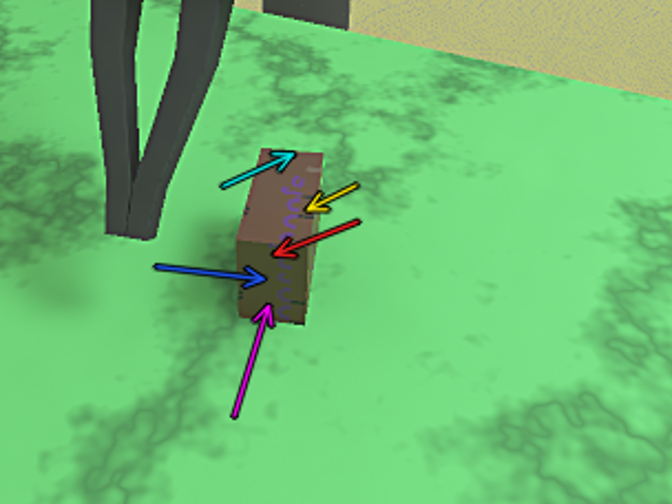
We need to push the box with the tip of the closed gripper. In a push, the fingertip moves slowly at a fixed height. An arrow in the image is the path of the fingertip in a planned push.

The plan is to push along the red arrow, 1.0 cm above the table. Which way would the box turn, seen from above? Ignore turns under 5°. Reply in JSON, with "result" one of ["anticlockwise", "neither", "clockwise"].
{"result": "anticlockwise"}
